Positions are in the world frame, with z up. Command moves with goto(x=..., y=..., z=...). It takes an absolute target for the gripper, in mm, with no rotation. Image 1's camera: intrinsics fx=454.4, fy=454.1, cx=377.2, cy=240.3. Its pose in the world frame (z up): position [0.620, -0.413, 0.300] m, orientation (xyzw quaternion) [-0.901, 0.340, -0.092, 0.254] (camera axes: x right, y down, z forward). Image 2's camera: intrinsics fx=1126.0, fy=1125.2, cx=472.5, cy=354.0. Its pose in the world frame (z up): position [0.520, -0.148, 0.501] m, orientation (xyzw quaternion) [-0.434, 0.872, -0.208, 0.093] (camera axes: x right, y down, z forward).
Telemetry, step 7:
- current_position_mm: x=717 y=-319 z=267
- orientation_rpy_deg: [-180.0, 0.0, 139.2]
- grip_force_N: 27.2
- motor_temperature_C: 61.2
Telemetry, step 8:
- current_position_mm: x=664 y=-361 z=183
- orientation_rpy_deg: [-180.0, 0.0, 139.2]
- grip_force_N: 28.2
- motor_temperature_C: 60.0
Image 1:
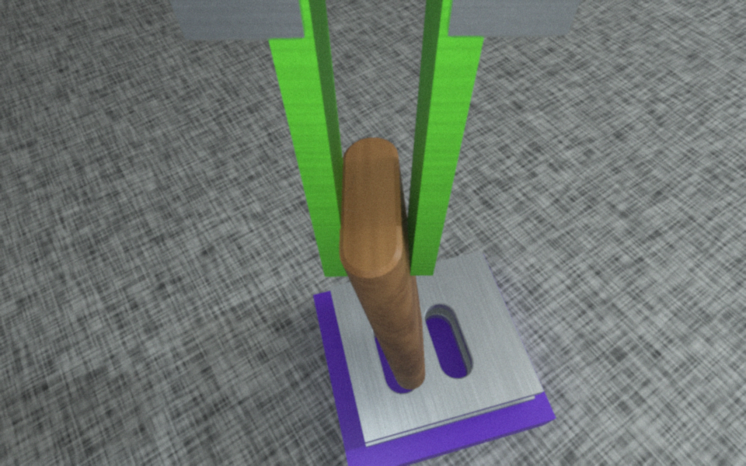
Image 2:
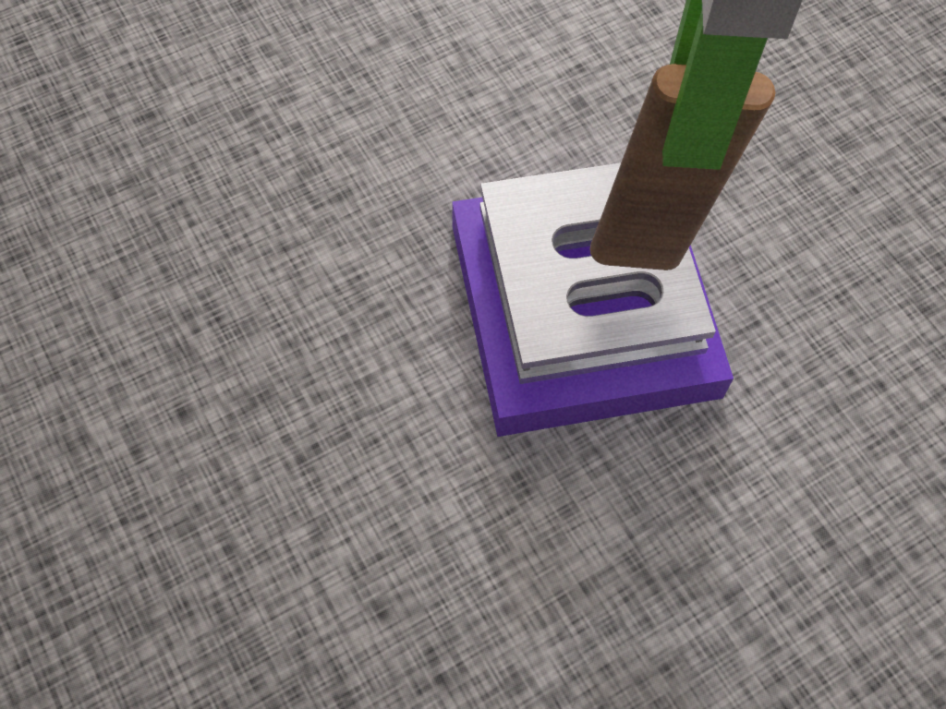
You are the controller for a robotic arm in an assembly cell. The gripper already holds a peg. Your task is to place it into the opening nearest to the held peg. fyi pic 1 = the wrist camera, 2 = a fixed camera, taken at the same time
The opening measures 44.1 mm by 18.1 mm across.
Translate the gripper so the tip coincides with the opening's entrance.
goto(x=663, y=-353, z=157)
